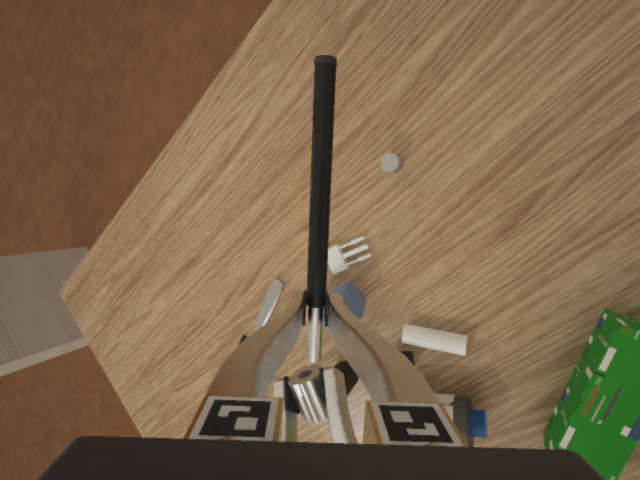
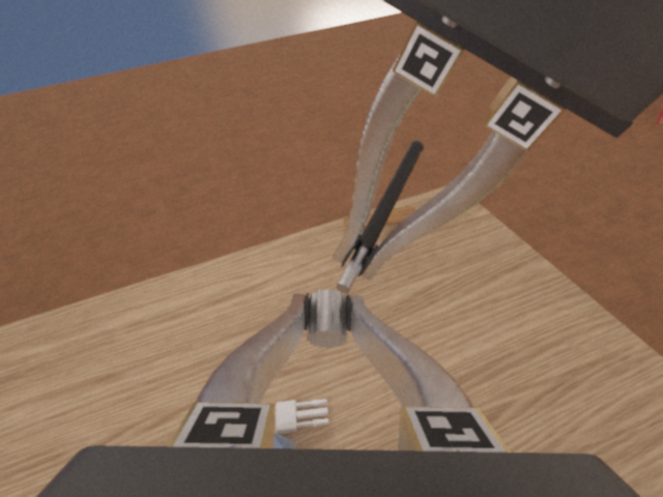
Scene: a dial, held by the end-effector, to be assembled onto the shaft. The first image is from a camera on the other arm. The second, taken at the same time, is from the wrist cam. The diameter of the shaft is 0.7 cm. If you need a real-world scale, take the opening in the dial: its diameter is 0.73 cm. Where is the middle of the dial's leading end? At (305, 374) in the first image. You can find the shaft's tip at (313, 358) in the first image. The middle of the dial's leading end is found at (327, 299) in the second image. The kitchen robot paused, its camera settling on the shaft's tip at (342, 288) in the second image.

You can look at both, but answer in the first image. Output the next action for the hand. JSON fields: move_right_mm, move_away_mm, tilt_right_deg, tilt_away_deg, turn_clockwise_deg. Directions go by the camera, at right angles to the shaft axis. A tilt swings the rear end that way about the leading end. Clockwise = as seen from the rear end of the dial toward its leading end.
{"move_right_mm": 3.9, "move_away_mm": -1.2, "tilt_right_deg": -23, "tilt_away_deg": 3, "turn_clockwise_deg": 0}

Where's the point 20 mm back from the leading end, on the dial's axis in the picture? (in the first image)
(320, 410)

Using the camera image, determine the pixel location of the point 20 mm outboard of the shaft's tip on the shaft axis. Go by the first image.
(312, 397)

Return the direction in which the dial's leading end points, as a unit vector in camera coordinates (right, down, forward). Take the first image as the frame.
[-0.36, -0.93, -0.12]

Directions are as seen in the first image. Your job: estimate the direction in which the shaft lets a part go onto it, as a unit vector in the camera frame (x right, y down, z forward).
[0.04, -0.98, -0.18]

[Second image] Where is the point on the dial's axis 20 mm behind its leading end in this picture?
(327, 338)

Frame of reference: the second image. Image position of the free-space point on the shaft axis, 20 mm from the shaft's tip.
(325, 321)

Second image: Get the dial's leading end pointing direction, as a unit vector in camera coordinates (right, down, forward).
[0.00, -0.79, 0.62]

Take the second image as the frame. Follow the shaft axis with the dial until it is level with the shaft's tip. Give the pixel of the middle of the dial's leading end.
(335, 286)

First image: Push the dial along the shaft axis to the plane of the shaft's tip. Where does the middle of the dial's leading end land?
(305, 357)

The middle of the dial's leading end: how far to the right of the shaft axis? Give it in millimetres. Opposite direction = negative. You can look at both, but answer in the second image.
-3.9

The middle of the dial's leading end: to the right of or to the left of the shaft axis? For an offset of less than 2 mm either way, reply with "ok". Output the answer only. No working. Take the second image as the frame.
left

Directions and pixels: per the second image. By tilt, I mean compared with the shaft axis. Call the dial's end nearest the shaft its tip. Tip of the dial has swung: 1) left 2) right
1

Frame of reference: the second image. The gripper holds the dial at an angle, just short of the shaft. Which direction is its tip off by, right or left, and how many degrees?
Left, 23 degrees
